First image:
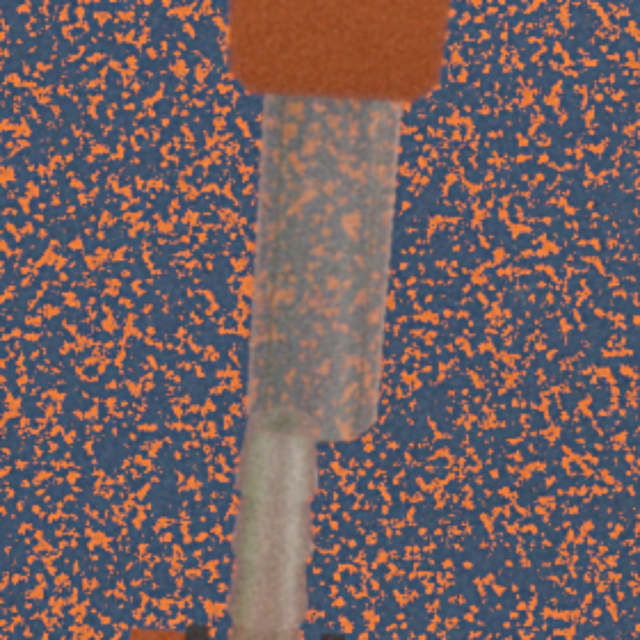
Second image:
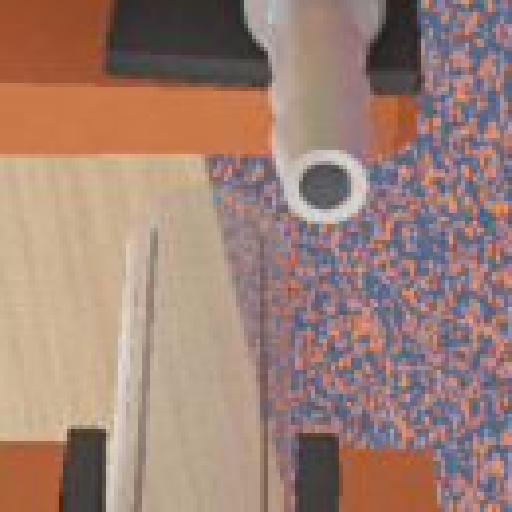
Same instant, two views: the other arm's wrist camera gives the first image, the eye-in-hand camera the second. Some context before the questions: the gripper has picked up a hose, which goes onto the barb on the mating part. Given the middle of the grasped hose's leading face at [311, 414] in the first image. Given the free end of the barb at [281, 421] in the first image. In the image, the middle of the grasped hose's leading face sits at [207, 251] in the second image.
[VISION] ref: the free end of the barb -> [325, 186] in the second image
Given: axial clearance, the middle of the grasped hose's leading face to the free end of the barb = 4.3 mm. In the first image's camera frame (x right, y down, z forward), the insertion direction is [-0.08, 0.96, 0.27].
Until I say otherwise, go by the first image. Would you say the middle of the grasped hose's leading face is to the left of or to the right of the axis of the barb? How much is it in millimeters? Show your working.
Leading end at [311, 414], barb at [281, 421]
Gap along the axis ≈ 4.3 mm
Pushed straight on, it lands at [307, 466]
Its miss has a component of 29.6 px right
Scale that way ≈ 12.82 px/mm
Offset = 29.6 / 12.82 = 2.3 mm
Final answer: 2.3 mm right
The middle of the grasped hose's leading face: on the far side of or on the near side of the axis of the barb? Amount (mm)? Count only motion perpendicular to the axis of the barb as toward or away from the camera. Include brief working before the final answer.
The first image: leading end at [311, 414], barb at [281, 421]
The second image: leading end at [207, 251], barb at [325, 186]
Let g be the gap along the axis, d the offset away from the first image's camera, and s the offset to the right in the first image
s ≈ 2.3 mm
In the first image it looks 0.7 mm out along the axis: 0.9 g + 0.45 d = 0.7
In the second image it looks -7.4 mm across the axis (right is positive): 0.99 d - 0.13 s = -7.4
Solving: g = 4.4 mm, d = -7.2 mm
Final answer: 7.2 mm to the near side
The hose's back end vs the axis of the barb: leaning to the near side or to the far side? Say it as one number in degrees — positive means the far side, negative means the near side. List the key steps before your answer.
If it were straight, the hose would be seen about 64° from end-on
It's seen about 63° from end-on
Its back end leans 64 - 63 = 1° to the near side, so its leading end points to the far side
Final answer: -1
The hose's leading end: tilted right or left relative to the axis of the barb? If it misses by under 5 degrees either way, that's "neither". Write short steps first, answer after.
Leading end at [311, 414]
20 mm back along its center line: [328, 161]
If it were straight, that would be at [331, 161]
The difference has a component of 2.8 px left
At about 13.92 px/mm, that's 2.8 / 13.92 = 0.2 mm
Its back end leans asin(0.2 / 20) = 1° that way, so its leading end points right
Final answer: neither
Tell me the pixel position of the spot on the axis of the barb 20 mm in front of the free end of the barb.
[298, 184]
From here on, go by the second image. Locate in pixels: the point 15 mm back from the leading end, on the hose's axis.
[203, 397]
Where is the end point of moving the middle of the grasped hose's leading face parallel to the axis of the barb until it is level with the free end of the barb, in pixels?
[208, 212]
